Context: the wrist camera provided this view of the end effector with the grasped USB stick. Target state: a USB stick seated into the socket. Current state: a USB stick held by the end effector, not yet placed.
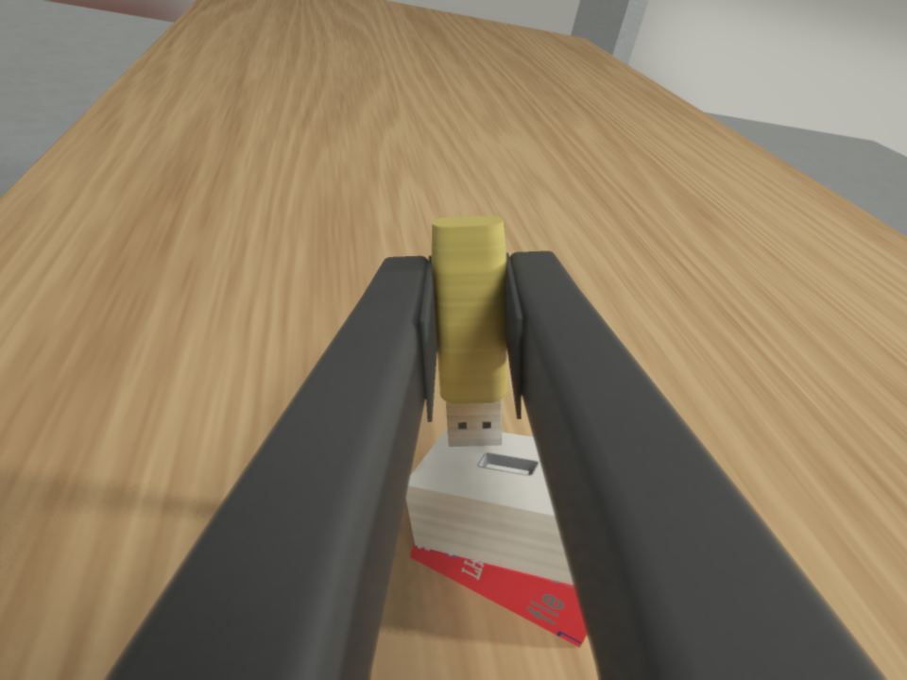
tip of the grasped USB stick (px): (475, 440)
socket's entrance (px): (508, 464)
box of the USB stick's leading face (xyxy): [448, 434, 502, 447]
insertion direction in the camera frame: [0.12, 0.89, 0.43]
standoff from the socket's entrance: 4.7 mm
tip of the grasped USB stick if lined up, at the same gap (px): (506, 446)
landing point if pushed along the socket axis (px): (477, 457)
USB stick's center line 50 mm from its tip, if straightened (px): (447, 224)
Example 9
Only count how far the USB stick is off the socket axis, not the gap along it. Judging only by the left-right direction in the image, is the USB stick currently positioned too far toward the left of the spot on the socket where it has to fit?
Yes
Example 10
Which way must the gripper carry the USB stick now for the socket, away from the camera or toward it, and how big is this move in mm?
Toward the camera, 3.5 mm.
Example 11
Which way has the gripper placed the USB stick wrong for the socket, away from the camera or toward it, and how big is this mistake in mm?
Away from the camera, 3.5 mm.
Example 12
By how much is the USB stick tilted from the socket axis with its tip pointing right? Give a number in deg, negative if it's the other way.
-4.4
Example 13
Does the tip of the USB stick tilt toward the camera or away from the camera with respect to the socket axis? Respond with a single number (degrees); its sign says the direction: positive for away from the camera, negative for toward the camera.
+0.6
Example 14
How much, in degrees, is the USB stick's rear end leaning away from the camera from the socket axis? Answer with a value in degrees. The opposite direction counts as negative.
-0.6
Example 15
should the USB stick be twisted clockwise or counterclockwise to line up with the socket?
clockwise
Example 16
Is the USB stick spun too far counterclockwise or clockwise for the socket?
Counterclockwise
